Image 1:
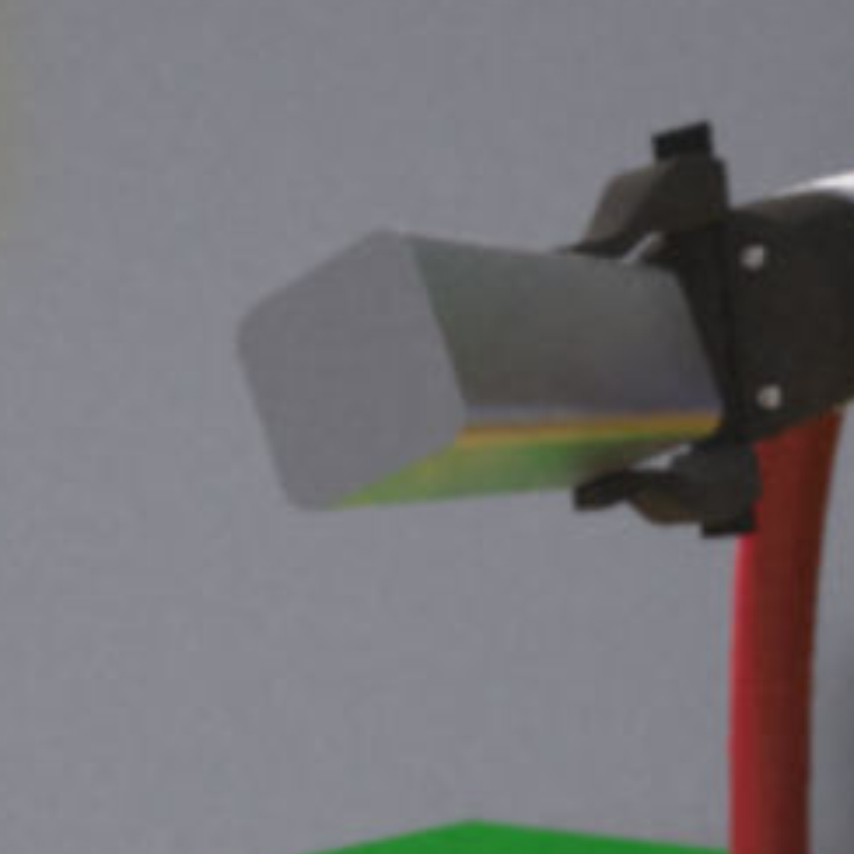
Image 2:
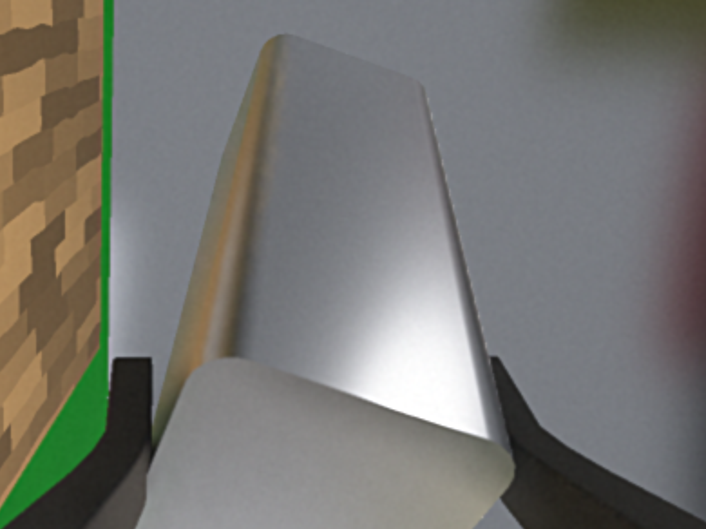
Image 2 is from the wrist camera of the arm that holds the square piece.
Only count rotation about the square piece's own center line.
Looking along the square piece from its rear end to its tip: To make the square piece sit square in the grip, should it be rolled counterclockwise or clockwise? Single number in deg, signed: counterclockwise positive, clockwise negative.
+16
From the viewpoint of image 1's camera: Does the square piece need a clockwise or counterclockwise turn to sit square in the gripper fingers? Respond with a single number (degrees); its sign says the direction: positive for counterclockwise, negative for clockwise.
-16
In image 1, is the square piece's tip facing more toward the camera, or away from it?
Toward
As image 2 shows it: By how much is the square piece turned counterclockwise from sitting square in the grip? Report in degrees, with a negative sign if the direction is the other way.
-16
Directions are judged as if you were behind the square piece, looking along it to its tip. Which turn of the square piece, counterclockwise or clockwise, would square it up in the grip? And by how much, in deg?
16° counterclockwise
